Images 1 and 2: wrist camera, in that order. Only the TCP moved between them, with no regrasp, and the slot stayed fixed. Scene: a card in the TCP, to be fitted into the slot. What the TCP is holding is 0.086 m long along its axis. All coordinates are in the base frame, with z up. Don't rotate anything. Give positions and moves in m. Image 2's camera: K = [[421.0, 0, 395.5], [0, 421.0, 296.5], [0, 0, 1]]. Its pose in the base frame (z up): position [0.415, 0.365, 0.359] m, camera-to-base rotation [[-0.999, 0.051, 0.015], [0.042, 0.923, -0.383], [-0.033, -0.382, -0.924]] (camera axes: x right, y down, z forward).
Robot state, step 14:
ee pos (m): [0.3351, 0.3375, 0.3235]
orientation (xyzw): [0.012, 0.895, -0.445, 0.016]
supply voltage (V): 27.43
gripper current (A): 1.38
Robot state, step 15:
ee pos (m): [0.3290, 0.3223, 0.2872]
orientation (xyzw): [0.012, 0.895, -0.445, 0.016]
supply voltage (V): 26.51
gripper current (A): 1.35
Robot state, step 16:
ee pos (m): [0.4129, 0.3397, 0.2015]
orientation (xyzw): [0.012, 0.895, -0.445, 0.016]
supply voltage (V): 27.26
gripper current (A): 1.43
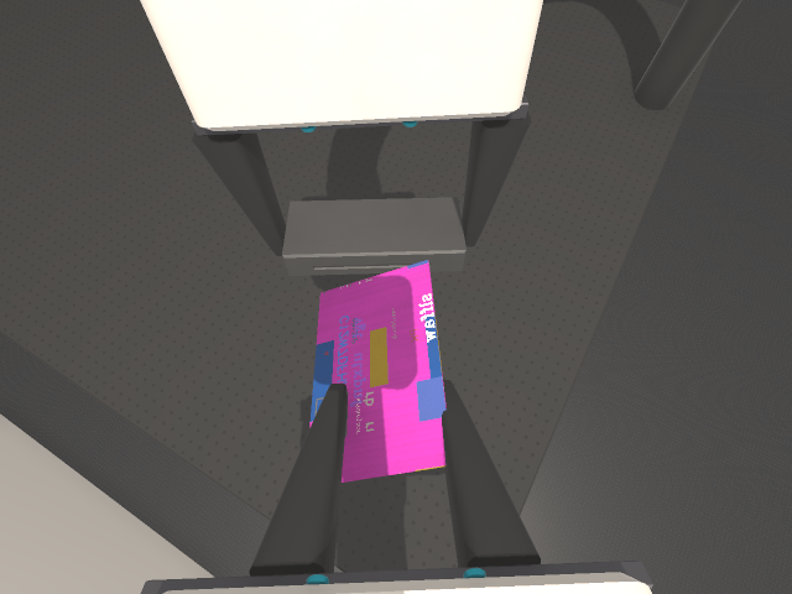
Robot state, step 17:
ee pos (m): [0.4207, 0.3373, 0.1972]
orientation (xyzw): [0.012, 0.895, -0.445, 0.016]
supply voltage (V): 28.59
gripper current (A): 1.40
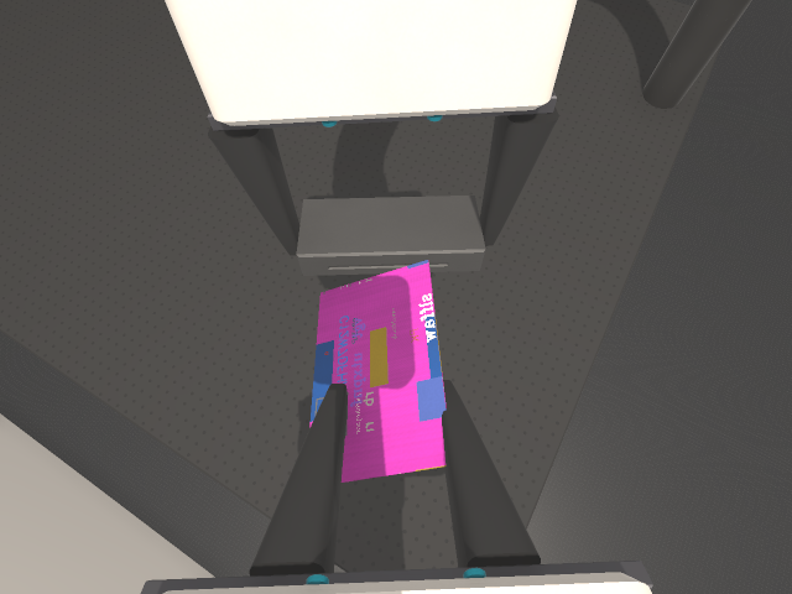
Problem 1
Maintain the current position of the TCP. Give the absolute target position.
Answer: [0.4207, 0.3373, 0.1972]

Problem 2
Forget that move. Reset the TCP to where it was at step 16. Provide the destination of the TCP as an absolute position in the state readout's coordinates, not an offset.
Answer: [0.4129, 0.3397, 0.2015]

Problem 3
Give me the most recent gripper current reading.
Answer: 1.40 A
